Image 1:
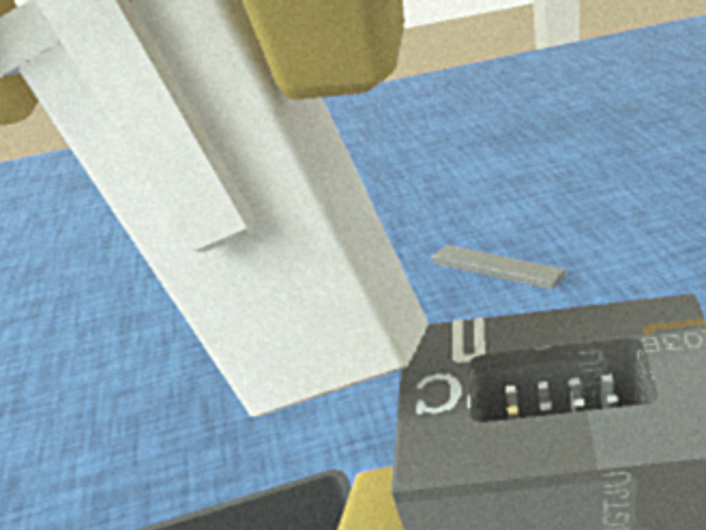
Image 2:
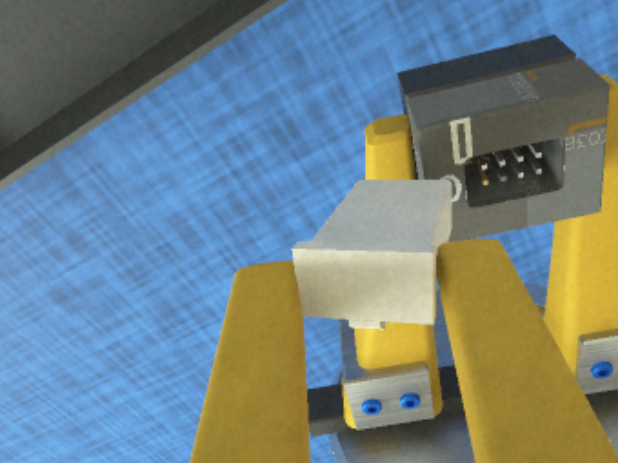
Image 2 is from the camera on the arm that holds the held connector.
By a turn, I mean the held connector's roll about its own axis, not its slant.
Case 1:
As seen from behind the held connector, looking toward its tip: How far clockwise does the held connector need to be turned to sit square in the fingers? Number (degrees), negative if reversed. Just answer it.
-2
